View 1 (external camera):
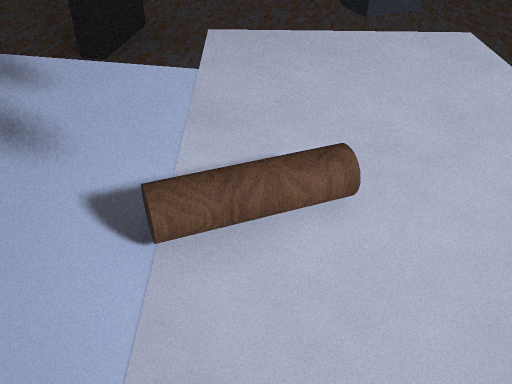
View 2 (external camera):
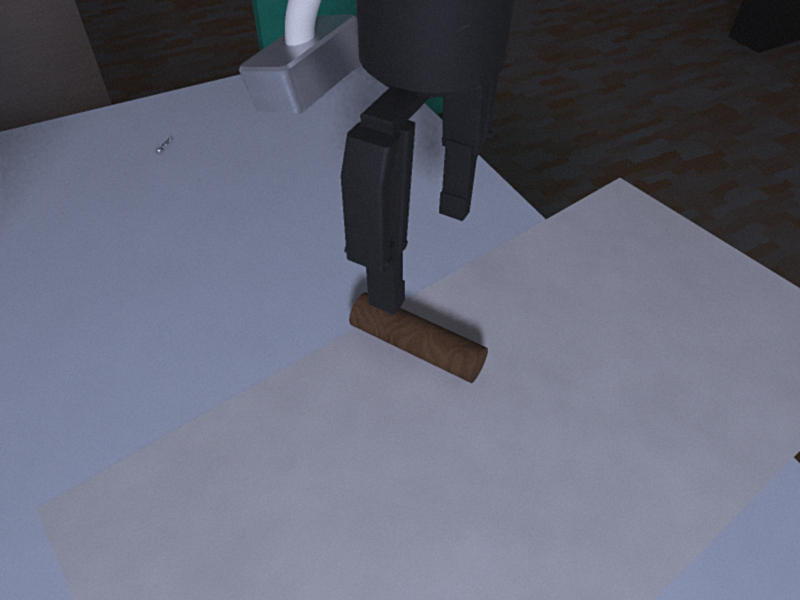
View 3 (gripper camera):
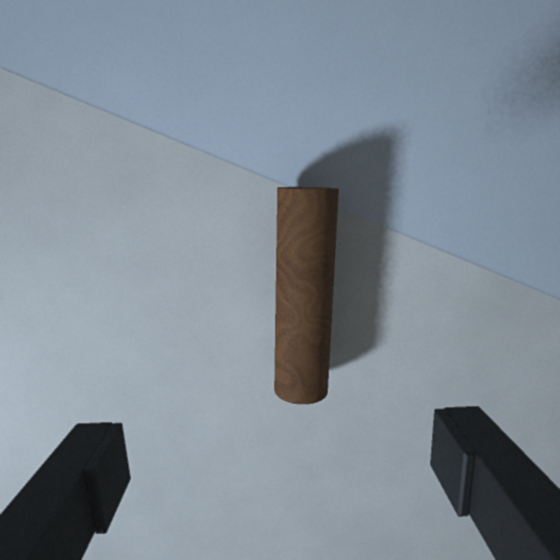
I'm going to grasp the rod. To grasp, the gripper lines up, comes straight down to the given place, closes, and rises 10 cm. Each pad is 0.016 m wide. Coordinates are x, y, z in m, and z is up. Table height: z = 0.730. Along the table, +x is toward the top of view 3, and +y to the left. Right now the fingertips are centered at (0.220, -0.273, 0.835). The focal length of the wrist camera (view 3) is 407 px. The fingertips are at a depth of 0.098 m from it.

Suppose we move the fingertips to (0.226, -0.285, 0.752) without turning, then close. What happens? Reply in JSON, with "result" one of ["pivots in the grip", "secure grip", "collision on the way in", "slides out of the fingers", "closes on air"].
{"result": "slides out of the fingers"}

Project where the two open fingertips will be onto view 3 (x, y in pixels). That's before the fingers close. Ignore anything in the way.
(219, 310) and (386, 303)
